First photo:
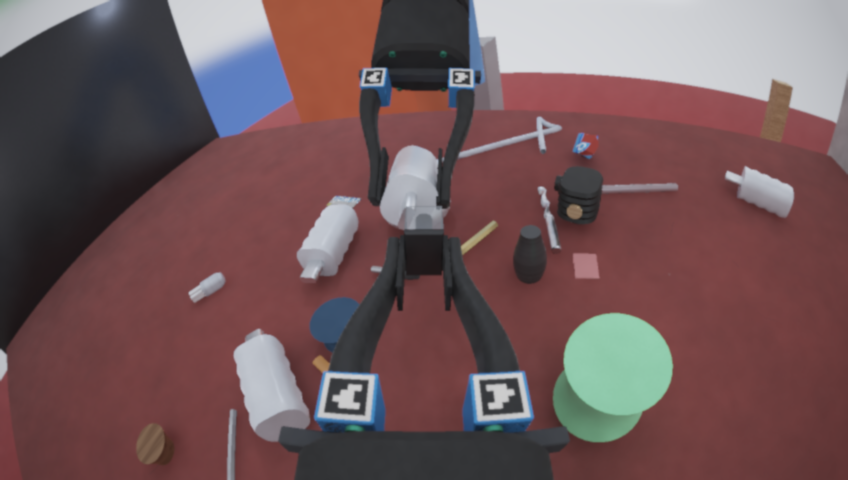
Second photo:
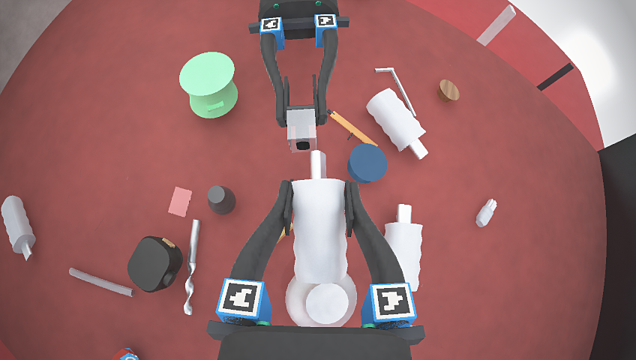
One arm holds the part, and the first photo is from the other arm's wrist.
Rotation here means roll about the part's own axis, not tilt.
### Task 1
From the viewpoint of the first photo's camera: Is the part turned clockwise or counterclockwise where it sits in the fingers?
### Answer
clockwise

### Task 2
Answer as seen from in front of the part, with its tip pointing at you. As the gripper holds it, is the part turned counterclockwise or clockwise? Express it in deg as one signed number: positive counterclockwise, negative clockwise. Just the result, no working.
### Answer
-21

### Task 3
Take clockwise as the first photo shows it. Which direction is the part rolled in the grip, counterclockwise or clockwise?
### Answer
clockwise

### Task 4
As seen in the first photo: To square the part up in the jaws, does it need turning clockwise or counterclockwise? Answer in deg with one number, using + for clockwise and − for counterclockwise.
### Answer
-21
